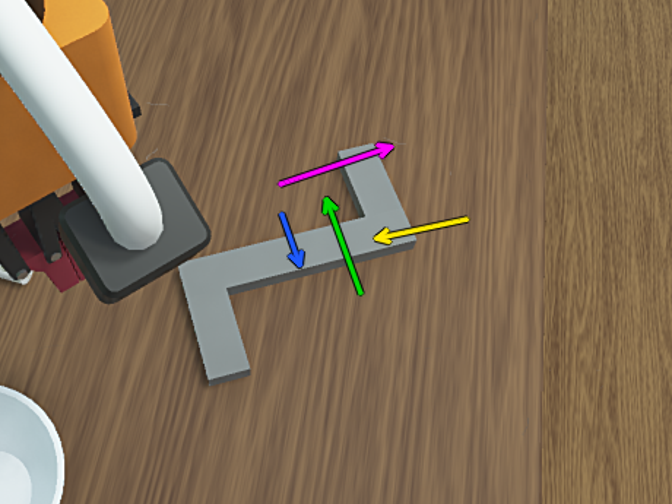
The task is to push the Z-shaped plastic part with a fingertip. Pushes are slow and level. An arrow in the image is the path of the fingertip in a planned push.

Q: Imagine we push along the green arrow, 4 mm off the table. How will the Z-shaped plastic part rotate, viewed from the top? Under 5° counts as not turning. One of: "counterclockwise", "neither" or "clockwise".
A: counterclockwise
